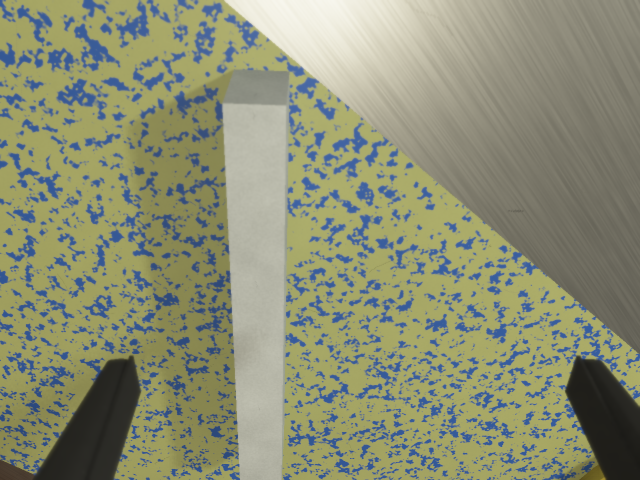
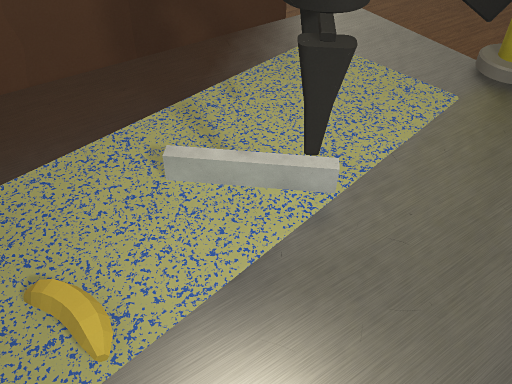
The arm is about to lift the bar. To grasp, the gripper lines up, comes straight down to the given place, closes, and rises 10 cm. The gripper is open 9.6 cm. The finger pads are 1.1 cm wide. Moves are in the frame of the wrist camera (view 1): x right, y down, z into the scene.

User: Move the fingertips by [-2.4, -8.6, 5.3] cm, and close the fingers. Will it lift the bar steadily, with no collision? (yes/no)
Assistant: no
